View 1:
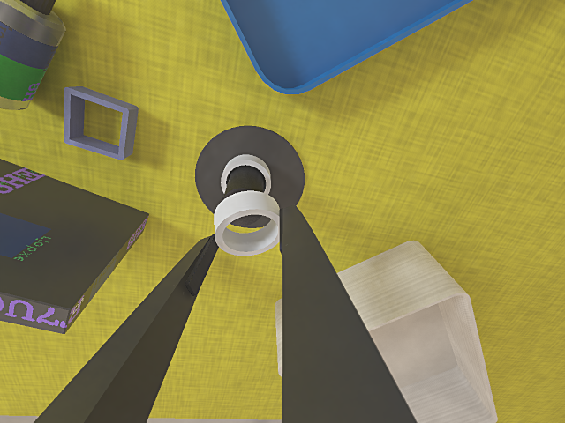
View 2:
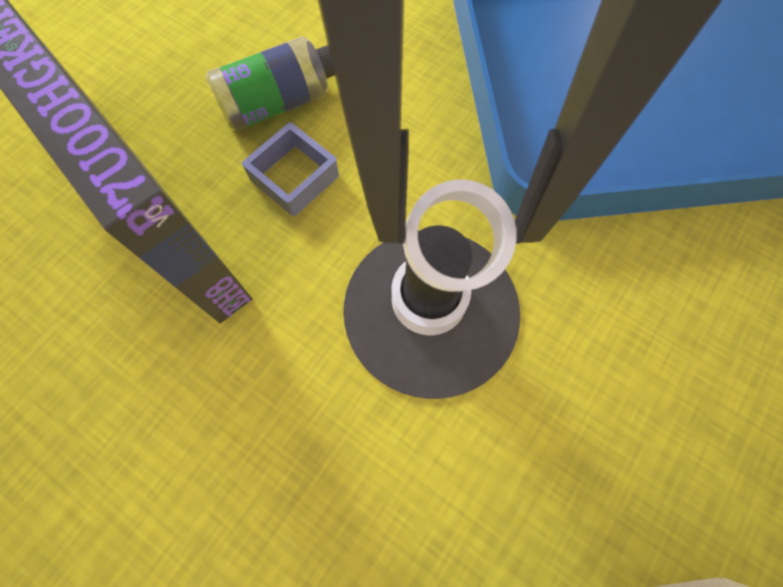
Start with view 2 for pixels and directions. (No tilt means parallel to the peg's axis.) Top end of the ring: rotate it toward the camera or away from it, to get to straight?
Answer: Away
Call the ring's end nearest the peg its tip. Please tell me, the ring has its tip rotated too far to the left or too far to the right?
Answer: Too far to the left.
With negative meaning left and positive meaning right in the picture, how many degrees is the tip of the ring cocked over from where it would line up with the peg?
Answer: -7°
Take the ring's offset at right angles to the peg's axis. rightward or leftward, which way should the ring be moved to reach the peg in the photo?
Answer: leftward
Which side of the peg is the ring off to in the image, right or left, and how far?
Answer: Right, 3.6 mm
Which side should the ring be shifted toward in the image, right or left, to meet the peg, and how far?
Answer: Left, 3.6 mm
